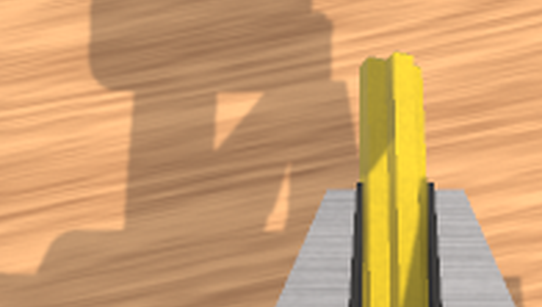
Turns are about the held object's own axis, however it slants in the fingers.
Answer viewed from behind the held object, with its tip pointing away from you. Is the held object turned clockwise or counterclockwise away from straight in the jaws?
Clockwise
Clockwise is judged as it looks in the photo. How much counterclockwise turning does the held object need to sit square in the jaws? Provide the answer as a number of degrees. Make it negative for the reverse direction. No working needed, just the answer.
25
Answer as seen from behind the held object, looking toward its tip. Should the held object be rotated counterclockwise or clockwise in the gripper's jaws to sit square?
Counterclockwise
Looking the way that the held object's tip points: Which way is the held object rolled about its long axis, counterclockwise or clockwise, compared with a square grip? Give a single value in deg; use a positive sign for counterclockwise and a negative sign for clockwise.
-25
